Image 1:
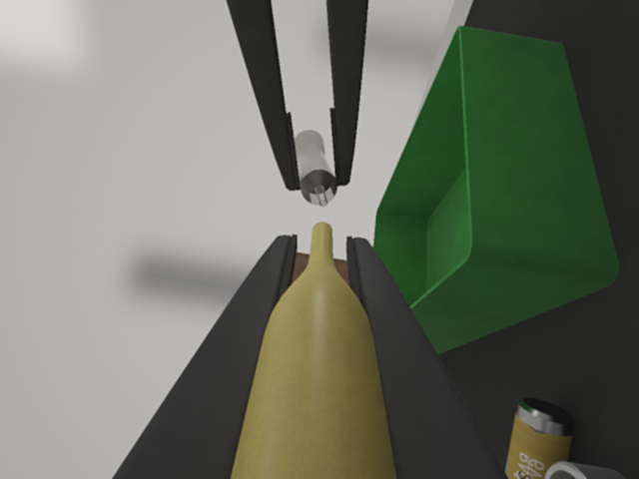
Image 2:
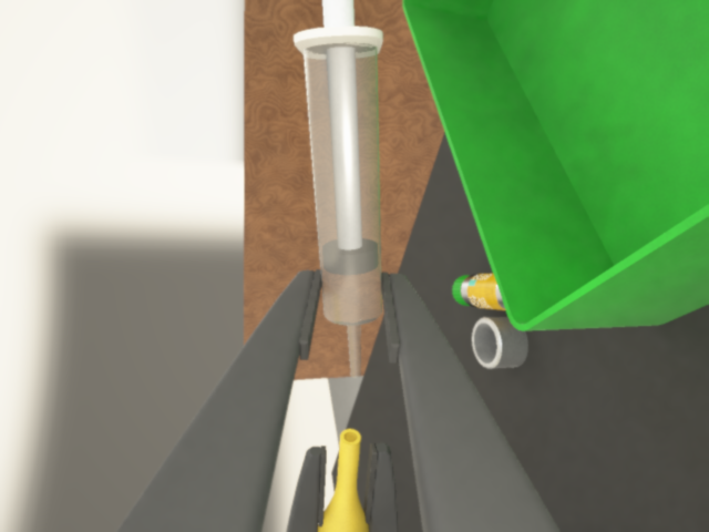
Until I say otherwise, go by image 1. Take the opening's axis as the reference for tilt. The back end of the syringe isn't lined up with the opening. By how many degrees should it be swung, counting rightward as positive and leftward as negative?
+6°

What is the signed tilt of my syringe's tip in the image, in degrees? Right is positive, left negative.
6°

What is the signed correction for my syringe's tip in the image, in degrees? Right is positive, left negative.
-6°

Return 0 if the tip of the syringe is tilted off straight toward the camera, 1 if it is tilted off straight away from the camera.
0

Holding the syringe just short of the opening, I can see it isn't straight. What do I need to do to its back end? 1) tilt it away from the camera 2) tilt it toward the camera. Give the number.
2

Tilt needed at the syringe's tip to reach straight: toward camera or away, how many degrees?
Away, 2°
